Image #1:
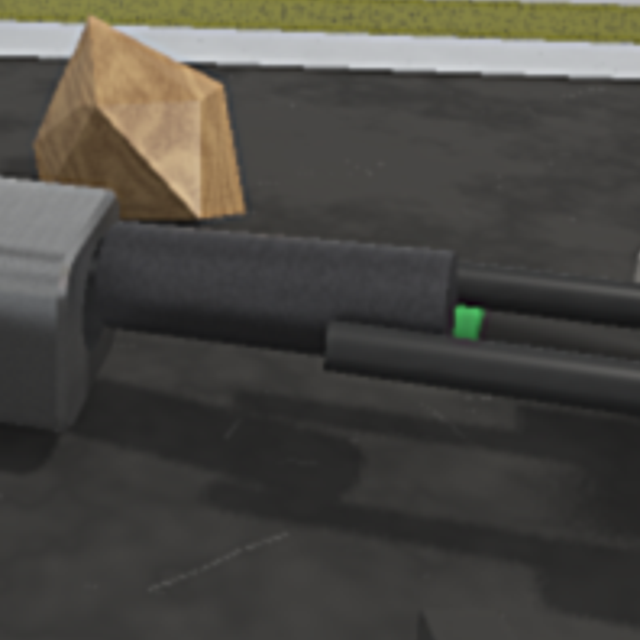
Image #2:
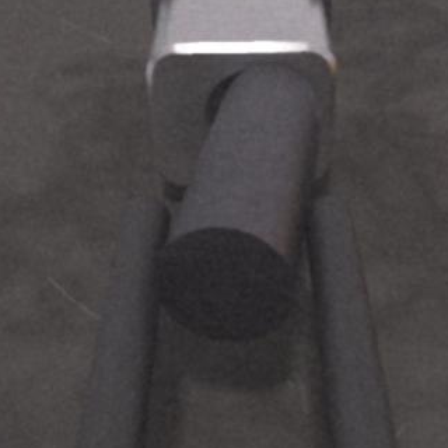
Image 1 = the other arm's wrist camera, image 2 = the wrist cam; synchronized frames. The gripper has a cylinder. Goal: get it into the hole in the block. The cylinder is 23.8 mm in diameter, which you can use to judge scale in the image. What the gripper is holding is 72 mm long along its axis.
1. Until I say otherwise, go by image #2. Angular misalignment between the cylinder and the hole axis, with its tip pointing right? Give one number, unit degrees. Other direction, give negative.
8
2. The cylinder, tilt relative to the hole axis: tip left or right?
right
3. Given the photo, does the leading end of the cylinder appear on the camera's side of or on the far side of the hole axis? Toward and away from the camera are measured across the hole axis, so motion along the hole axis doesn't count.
camera's side
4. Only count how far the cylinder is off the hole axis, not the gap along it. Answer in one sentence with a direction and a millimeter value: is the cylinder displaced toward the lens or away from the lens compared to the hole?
It is displaced 2.8 mm toward the lens.
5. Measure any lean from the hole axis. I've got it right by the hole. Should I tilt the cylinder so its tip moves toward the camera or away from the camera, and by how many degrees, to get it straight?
Tip toward the camera, 6°
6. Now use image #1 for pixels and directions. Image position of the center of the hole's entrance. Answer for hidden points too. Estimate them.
(98, 293)
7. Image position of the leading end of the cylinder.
(116, 275)
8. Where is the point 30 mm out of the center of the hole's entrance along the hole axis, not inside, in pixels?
(232, 311)
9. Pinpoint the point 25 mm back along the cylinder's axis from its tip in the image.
(224, 287)
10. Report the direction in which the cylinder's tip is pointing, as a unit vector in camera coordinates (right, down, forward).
[-0.91, -0.06, 0.40]
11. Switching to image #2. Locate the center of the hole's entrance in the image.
(254, 115)
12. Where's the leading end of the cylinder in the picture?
(271, 110)
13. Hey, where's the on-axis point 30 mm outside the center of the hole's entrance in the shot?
(257, 184)
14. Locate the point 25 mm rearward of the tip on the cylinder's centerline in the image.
(258, 158)
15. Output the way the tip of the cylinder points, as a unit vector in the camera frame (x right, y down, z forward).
[0.13, -0.47, 0.87]
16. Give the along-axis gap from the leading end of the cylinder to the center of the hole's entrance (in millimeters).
3.2
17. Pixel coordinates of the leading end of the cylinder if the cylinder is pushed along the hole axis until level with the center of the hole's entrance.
(270, 104)
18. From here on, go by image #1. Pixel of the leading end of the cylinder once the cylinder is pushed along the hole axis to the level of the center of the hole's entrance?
(102, 273)
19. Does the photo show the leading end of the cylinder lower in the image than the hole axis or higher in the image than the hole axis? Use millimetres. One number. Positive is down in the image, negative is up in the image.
-4.5
